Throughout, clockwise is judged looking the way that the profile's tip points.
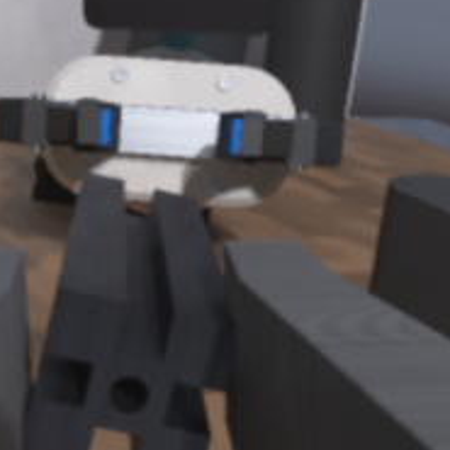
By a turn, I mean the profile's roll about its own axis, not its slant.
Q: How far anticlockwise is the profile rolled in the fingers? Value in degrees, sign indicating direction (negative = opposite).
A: -15
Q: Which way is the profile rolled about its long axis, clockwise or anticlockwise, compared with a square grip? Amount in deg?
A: 15 degrees clockwise
